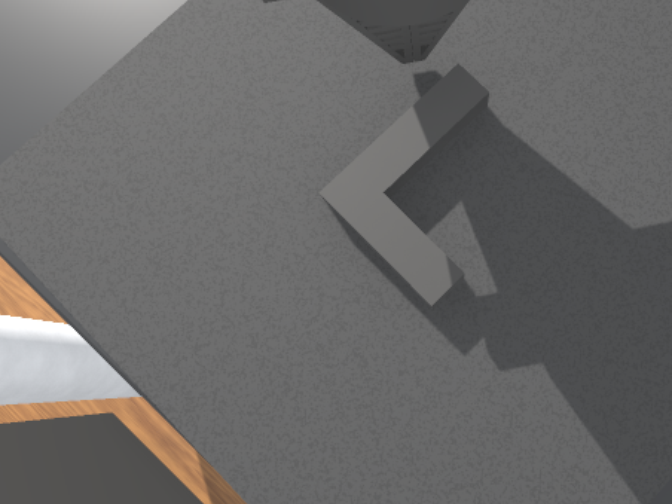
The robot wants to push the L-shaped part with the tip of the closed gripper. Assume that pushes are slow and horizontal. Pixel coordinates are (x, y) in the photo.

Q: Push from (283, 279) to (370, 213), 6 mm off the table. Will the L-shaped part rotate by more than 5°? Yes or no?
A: No
